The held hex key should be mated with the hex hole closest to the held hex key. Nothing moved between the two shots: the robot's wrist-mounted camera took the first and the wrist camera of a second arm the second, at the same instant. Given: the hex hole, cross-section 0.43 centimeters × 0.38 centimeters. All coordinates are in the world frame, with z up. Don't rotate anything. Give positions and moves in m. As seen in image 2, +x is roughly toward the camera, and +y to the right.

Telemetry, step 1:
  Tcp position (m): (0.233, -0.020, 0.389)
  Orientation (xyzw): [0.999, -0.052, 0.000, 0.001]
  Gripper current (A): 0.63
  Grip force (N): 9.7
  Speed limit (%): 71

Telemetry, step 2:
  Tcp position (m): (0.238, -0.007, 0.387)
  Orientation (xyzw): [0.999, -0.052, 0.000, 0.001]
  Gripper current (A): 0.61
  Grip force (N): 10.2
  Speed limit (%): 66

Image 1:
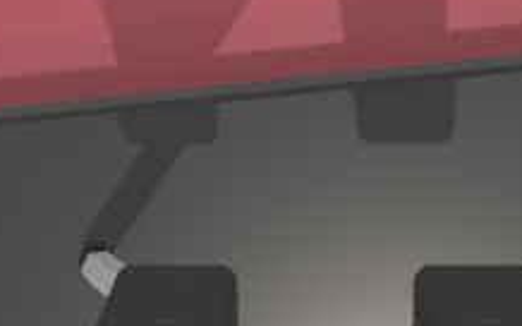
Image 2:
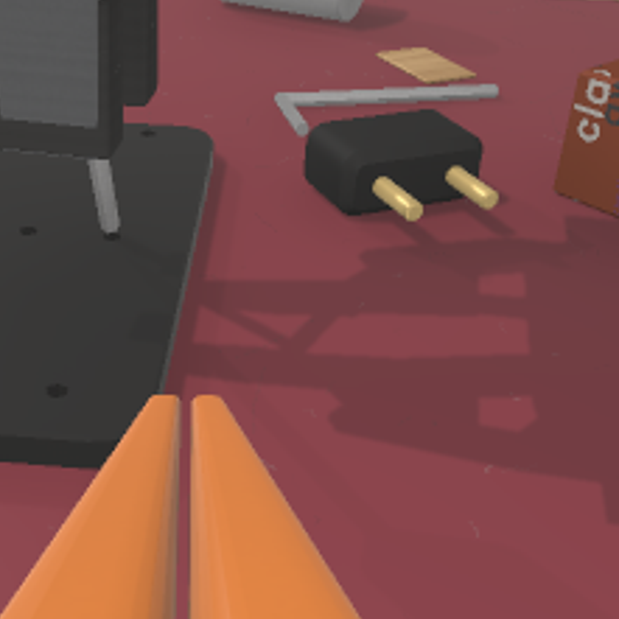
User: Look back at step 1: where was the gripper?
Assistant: (0.233, -0.020, 0.389)
